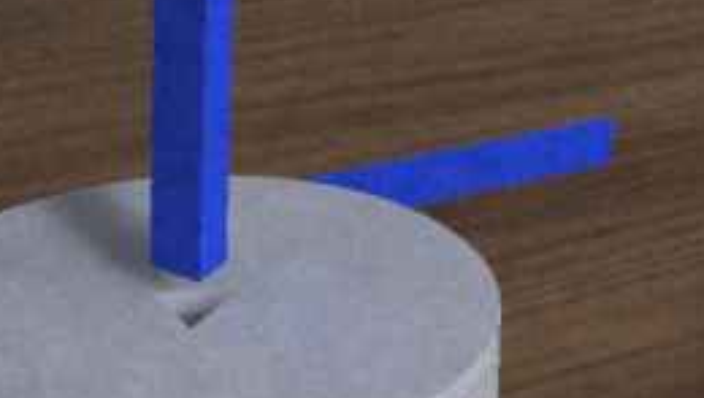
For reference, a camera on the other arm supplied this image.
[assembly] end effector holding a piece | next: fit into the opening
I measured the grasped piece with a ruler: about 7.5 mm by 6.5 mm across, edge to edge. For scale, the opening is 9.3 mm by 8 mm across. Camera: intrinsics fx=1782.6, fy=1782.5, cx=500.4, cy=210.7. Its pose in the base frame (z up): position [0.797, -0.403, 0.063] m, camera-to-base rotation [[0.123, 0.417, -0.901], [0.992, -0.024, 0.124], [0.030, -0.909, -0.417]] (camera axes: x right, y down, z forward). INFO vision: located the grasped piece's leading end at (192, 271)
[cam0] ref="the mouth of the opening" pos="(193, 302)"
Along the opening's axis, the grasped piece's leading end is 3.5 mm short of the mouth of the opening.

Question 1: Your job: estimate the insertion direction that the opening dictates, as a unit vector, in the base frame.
[0.00, 0.00, -1.00]
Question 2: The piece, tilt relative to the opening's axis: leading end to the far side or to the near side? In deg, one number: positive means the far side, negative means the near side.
-10
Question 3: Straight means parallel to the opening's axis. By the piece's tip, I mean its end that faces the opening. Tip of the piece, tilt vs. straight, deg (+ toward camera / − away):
10°
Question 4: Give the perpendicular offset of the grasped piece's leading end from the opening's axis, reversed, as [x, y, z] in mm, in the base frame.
[-0.2, -0.1, 0.0]
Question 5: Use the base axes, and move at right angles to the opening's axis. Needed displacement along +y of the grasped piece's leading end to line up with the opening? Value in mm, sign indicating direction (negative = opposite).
-0.1
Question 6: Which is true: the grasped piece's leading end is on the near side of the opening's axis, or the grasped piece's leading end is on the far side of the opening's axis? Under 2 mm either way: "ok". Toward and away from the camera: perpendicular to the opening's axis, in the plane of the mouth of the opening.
ok
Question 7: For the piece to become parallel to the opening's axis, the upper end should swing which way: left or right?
left
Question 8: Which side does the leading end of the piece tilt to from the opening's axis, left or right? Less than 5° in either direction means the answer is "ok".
ok
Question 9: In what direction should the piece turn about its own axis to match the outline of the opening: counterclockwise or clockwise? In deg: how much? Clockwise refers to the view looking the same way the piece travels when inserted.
clockwise, 12°
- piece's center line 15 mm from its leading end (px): (195, 120)
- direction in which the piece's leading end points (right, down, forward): [-0.06, 0.97, 0.24]
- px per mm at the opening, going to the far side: 4.7
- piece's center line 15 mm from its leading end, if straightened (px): (185, 128)
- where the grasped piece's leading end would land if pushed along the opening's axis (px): (193, 303)
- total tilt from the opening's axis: 11°
